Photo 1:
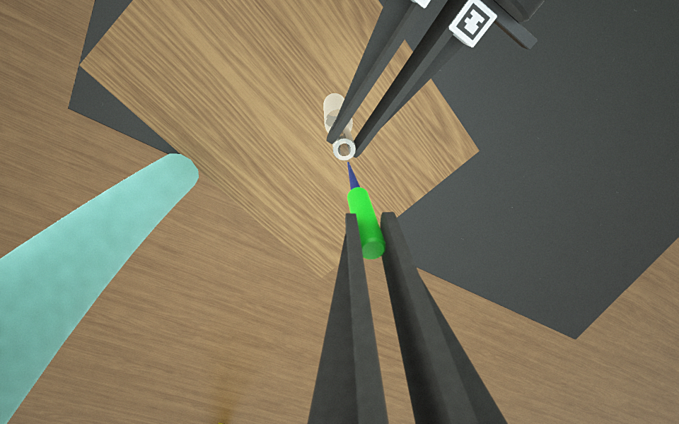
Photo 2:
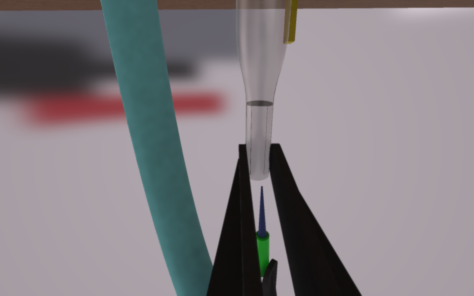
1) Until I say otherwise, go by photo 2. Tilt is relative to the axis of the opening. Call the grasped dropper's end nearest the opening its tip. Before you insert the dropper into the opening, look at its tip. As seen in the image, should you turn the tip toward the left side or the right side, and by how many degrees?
The right side, 3 degrees
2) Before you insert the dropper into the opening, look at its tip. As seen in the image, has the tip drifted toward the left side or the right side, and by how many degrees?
The left side, 3 degrees
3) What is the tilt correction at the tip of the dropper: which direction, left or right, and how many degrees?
Right, 3°
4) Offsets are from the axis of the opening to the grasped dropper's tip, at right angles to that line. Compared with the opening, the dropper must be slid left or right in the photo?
Left
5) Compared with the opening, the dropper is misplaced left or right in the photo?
Right
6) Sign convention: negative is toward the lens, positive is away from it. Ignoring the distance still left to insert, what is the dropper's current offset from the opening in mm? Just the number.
3.6
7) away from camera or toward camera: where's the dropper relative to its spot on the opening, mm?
away from camera, 3.6 mm
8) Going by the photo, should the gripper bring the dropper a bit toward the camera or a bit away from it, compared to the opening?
A bit toward the camera, 3.6 mm.
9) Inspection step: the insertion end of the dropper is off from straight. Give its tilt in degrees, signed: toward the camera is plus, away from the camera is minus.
2°
